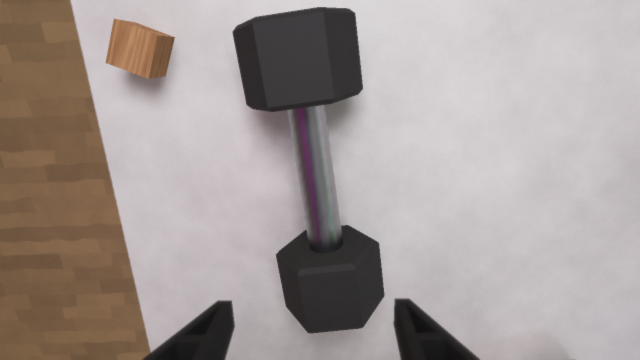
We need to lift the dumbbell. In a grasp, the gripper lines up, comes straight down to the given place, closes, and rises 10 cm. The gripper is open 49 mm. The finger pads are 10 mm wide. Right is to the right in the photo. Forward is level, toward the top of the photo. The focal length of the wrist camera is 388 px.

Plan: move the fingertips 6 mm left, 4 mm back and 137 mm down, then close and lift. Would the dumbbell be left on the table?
Yes.
